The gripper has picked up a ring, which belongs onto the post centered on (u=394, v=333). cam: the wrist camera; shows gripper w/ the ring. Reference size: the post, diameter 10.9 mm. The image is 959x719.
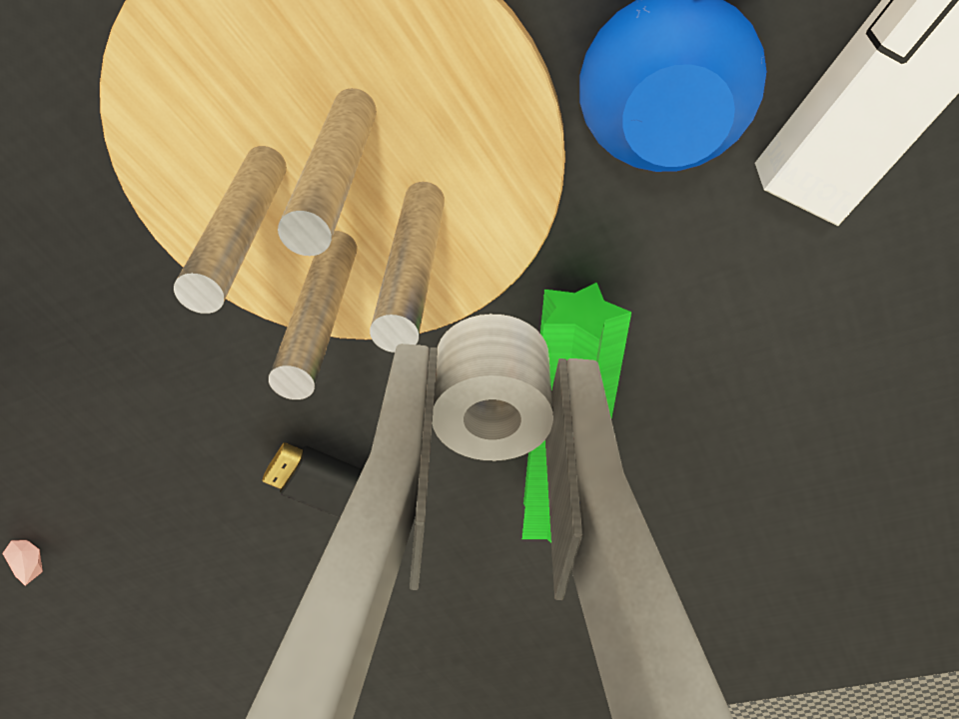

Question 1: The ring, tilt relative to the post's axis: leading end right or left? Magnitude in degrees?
3° left

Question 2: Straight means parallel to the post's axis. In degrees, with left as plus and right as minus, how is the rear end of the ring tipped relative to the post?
-3°

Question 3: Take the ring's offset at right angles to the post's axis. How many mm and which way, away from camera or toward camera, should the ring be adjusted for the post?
5.4 mm away from the camera.

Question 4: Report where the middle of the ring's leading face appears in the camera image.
(492, 357)

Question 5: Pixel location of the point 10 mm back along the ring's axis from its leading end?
(492, 390)

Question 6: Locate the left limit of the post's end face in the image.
(369, 330)

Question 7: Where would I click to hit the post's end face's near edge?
(396, 315)

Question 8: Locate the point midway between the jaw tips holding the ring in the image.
(493, 386)

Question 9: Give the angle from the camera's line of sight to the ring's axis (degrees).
42

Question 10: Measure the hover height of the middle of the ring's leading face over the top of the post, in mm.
8.6

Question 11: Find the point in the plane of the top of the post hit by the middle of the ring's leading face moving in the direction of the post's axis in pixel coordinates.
(494, 331)

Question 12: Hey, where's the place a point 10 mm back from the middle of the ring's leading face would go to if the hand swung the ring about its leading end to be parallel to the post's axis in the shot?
(489, 390)

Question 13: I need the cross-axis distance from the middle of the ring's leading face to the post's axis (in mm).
22.3
